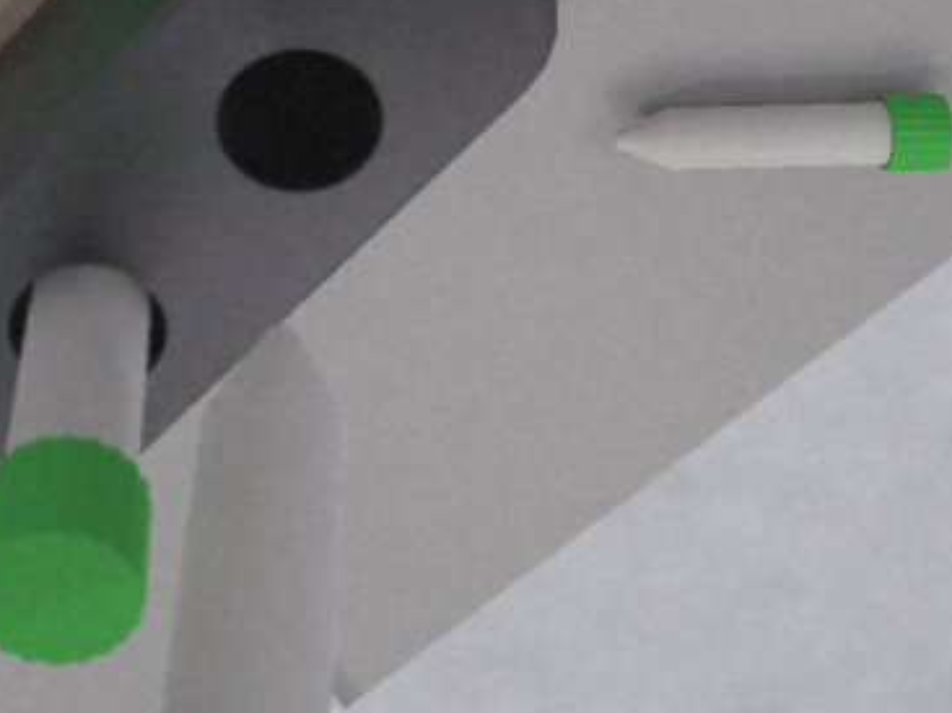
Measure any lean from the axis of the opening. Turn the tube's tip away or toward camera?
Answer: away

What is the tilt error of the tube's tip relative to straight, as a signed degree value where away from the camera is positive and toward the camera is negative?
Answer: -5.9°

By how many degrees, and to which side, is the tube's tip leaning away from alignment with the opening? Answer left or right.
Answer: 5.0 degrees, right

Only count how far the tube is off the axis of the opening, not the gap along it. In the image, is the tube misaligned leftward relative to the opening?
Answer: Yes

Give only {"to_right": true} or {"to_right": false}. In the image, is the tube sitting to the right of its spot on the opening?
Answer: {"to_right": false}

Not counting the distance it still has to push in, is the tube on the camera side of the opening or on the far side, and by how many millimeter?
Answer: On the far side, 7 mm.

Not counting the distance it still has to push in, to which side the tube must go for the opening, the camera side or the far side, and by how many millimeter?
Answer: To the camera side, 7 mm.
